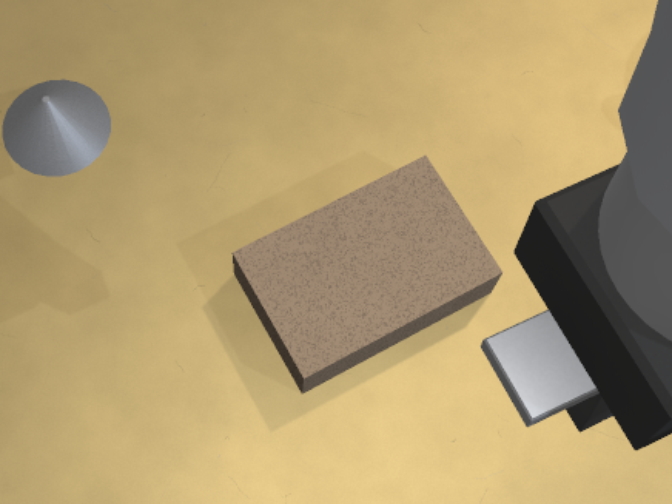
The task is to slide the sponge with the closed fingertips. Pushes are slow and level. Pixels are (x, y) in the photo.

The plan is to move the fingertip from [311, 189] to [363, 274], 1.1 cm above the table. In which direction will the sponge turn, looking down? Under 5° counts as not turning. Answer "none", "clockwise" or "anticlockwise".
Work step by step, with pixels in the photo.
In the photo, it goes mostly down.
The center of mass is at [364, 273].
The push's line passes through the center of mass.
Pushing down, through the center of mass, slides it with almost no turn.
Answer: none
